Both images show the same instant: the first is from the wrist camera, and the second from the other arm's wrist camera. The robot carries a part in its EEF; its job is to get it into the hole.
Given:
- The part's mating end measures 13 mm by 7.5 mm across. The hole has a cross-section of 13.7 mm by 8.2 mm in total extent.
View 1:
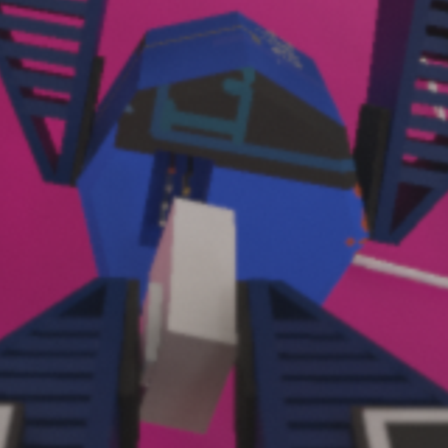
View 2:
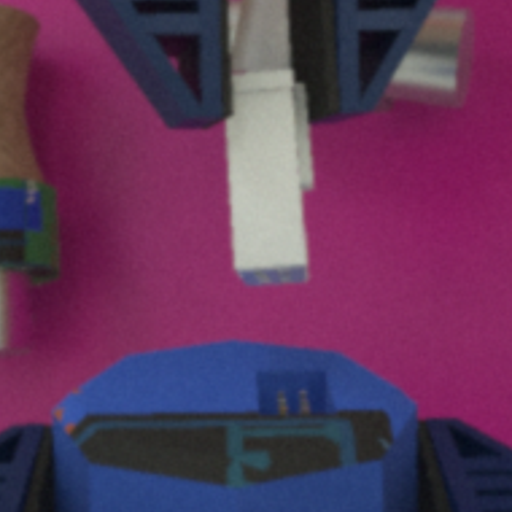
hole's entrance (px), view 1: [176, 202]
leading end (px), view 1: [191, 241]
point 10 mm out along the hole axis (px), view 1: [175, 230]
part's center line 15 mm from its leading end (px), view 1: [188, 336]
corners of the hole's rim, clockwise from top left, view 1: [155, 149], [214, 159], [196, 256], [137, 245]
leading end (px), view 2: [273, 277]
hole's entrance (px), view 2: [293, 391]
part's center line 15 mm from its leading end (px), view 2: [264, 145]
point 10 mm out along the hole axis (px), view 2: [292, 302]
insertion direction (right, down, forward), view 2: [0.02, 1.00, 0.03]
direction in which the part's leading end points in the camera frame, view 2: [0.05, 0.94, -0.34]
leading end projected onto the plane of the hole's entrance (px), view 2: [275, 391]
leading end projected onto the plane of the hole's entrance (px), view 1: [190, 204]

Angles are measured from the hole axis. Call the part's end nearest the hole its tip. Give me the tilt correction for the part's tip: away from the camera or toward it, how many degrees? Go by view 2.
Away from the camera, 22°

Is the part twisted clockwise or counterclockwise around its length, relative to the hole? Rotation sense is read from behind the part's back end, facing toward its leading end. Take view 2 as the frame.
clockwise

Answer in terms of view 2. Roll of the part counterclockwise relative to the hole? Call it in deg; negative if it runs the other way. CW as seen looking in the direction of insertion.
-5

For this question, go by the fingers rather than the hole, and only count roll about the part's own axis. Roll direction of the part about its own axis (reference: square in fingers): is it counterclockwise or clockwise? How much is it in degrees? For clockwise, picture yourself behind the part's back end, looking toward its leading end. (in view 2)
15 degrees clockwise

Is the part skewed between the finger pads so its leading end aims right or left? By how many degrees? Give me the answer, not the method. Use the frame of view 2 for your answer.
1 degree left
